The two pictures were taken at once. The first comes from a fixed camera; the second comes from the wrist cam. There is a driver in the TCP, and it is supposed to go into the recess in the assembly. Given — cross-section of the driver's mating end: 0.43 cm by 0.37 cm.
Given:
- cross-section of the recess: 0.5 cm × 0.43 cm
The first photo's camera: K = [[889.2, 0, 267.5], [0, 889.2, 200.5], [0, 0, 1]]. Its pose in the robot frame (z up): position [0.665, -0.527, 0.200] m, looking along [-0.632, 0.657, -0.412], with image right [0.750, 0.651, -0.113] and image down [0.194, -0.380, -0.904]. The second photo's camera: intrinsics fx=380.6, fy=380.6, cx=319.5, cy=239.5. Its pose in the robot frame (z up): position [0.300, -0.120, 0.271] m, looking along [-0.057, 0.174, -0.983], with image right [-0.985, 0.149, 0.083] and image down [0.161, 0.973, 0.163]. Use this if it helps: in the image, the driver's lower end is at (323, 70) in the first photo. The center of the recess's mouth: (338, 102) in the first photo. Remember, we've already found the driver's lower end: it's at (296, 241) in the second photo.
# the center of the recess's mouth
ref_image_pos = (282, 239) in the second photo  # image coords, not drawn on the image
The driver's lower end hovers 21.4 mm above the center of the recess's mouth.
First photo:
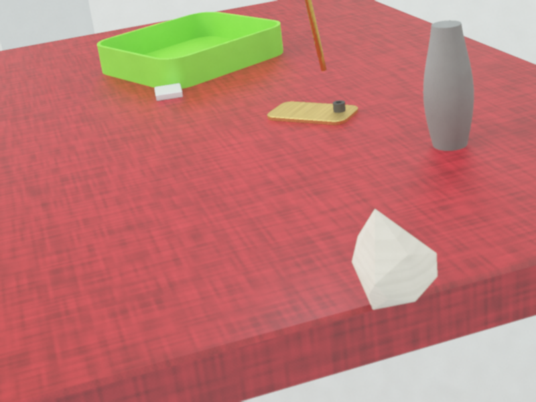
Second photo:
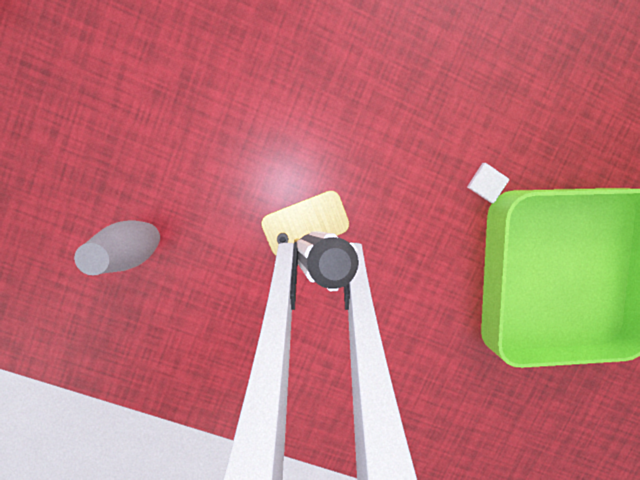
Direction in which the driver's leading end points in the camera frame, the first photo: [0.24, 0.87, 0.43]

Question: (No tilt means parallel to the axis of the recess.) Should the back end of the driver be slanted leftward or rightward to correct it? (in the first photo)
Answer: It should be slanted rightward.

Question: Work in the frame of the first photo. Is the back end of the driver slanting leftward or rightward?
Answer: It slants leftward.
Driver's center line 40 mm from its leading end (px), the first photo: (310, 12)
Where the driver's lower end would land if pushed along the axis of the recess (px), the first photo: (326, 100)

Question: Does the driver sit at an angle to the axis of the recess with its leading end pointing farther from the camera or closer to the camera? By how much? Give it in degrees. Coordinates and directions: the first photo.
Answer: Farther, 2°

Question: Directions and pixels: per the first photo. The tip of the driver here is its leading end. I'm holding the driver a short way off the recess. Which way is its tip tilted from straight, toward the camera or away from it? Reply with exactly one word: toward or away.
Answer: away
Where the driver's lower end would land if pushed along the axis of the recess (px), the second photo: (296, 236)
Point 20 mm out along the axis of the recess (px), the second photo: (282, 244)
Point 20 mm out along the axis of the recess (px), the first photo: (336, 73)
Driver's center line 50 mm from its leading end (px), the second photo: (304, 245)

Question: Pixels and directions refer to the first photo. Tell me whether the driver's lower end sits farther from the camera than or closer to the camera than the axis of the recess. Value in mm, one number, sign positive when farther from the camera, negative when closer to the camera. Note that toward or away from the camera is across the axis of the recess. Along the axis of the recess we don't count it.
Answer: 5

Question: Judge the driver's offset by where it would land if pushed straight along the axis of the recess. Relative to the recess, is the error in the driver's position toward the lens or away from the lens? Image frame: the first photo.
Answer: Away from the lens

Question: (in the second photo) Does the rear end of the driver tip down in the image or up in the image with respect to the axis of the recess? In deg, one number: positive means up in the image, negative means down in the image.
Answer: 7

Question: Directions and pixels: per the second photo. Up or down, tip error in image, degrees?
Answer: Down 7°
